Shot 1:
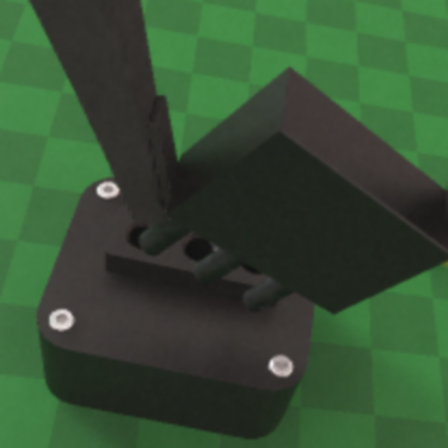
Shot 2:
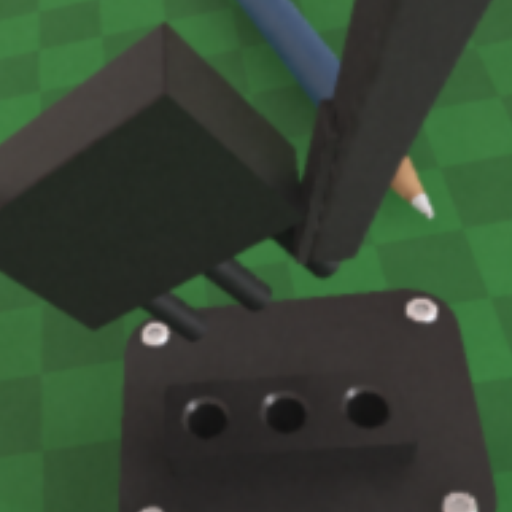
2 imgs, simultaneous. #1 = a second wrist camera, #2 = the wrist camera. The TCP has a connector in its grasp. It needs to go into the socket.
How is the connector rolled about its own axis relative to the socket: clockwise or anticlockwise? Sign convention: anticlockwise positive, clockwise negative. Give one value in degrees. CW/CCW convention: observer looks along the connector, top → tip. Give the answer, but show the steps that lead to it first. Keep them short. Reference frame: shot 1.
Across its tip, its midline runs from (140, 238) to (260, 305)
Matched to the socket, that would run from (140, 236) to (260, 307)
So it's rolled about 2° anticlockwise
So: 2
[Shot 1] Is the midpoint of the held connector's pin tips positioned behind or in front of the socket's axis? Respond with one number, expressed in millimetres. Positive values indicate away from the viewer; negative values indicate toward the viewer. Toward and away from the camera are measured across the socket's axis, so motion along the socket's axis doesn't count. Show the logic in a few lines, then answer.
Shot 1: tip at (203, 273), socket at (200, 247)
Shot 2: tip at (259, 298), socket at (285, 412)
Let g be the gap along the axis, d the offset away from shot 1's camera, and s the offset to the right in shot 1
s ≈ 1.7 mm
In shot 1 it looks -4.7 mm out along the axis: 0.59 g + 0.81 d - 0.01 s = -4.7
In shot 2 it looks 17.5 mm out along the axis: 0.49 g - 0.87 d + 0.02 s = 17.5
Solving: g = 11.1 mm, d = -13.8 mm
So: -13.8
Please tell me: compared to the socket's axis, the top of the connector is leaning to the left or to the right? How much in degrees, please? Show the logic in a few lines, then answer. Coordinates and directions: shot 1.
Tip at (203, 273)
30 mm back along its center line: (313, 205)
If it were straight, that would be at (225, 166)
The difference has a component of 95.7 px to the right
At about 6.31 px/mm, that's 95.7 / 6.31 = 15.2 mm
Its top leans asin(15.2 / 30) = 30° that way, so its tip points to the left
So: 30° right
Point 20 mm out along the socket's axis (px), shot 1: (211, 185)
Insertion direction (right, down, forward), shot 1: [-0.21, 0.56, 0.80]
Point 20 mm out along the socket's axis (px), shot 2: (274, 338)
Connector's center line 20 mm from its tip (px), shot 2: (174, 231)
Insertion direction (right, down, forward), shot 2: [0.22, 0.59, 0.78]
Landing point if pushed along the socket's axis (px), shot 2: (265, 338)
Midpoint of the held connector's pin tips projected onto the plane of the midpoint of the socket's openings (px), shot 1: (197, 304)
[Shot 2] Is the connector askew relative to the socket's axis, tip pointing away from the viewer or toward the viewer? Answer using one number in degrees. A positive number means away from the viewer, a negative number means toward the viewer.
-2
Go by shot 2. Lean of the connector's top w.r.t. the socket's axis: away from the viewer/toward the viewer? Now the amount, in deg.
2° away
